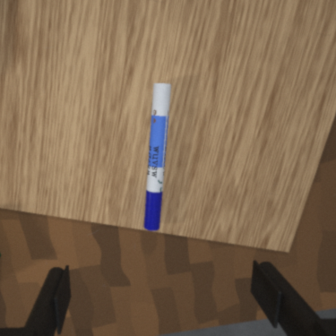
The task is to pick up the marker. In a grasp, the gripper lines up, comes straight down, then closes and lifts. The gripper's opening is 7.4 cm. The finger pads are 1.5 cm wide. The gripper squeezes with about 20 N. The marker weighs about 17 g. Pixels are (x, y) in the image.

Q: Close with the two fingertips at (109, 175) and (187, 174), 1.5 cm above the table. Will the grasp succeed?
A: No.
